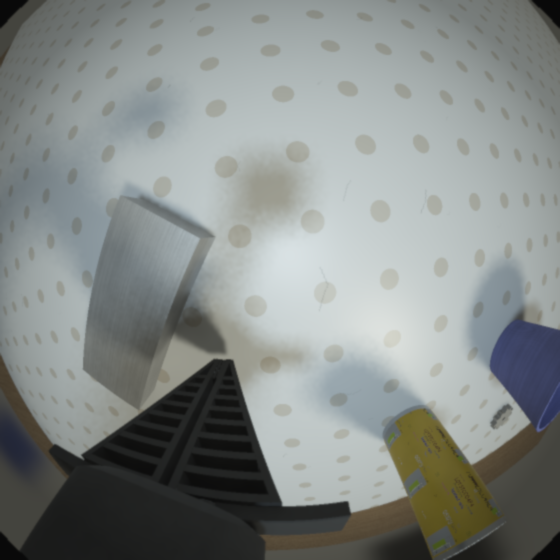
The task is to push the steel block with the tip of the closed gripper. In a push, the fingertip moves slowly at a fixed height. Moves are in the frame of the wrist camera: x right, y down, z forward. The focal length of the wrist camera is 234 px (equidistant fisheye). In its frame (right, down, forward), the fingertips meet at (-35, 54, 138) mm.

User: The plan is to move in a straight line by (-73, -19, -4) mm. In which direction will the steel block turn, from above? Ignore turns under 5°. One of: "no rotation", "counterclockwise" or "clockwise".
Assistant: clockwise
